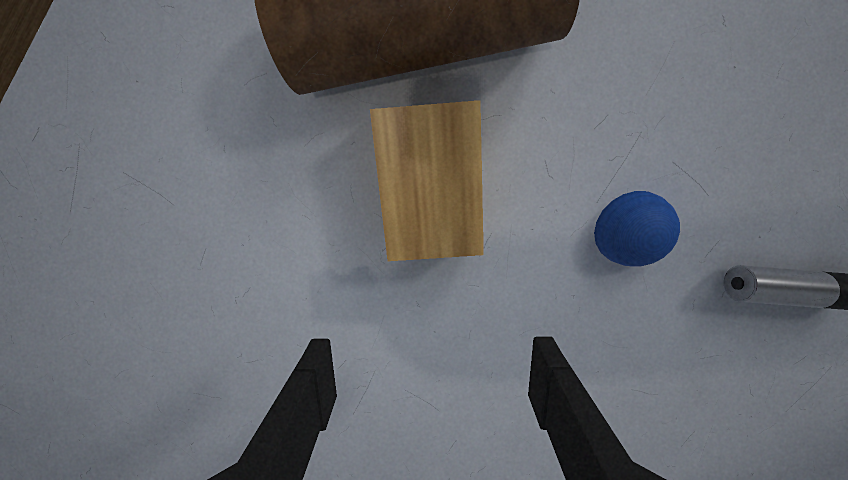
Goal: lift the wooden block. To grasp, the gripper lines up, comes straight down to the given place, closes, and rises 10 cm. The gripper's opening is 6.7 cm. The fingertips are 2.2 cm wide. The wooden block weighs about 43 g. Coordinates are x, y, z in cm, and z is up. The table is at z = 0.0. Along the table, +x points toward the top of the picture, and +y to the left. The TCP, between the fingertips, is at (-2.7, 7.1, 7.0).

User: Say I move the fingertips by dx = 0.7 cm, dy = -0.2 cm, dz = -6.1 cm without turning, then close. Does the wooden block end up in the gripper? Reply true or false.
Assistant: false

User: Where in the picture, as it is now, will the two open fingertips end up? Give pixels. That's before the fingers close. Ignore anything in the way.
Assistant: (368, 276) and (501, 274)

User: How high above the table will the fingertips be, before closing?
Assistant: 0.9 cm
